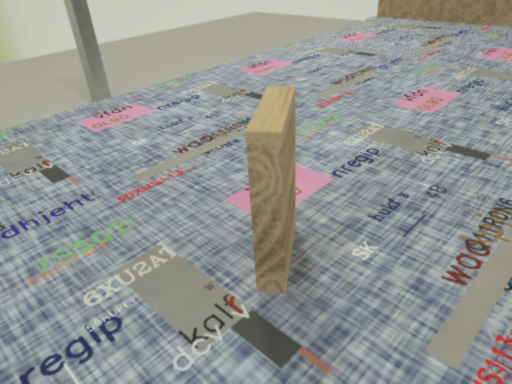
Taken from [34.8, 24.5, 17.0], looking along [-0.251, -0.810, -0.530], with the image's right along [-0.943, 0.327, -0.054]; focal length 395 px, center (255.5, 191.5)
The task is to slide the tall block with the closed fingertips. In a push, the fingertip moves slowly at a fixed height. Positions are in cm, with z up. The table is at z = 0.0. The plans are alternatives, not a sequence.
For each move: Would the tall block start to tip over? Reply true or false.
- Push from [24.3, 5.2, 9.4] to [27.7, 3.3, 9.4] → true
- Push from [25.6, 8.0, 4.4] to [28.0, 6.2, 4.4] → true
